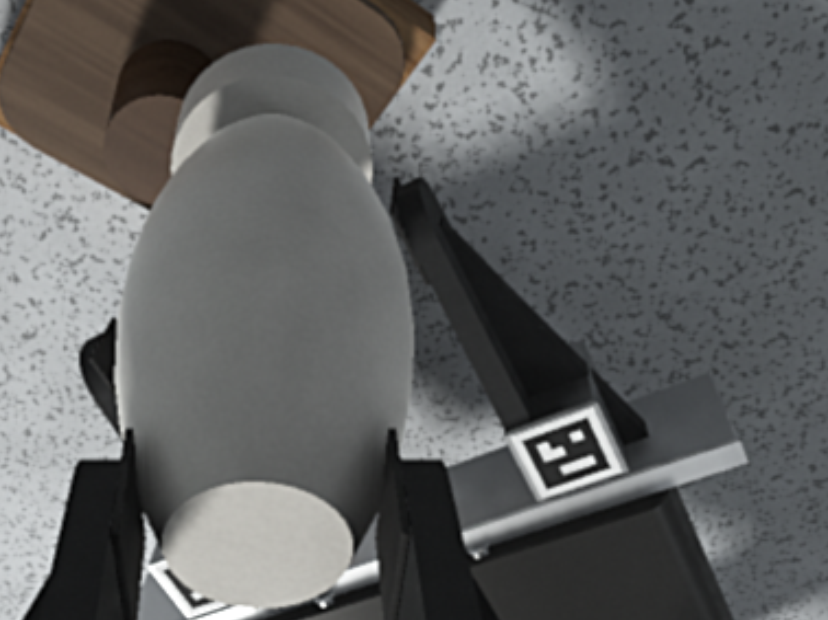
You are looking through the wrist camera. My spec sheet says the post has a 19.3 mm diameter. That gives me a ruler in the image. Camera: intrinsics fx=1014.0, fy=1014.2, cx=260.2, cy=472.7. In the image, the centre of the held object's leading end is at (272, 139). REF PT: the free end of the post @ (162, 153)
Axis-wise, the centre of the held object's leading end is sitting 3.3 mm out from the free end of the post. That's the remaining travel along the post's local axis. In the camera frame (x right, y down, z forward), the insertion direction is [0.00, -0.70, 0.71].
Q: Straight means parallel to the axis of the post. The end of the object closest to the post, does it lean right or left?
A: It leans right.
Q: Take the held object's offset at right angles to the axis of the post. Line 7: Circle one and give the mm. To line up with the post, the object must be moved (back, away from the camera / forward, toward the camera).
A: Back, away from the camera, 6 mm
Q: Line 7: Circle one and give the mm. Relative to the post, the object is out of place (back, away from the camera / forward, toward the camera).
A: Forward, toward the camera, 6 mm
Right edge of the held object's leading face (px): (367, 148)
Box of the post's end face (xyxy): [103, 95, 221, 206]
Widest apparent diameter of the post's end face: 120 px
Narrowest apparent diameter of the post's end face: 108 px
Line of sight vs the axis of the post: 28°
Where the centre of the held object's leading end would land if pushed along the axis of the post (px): (272, 129)
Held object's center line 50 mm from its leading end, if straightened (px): (276, 330)
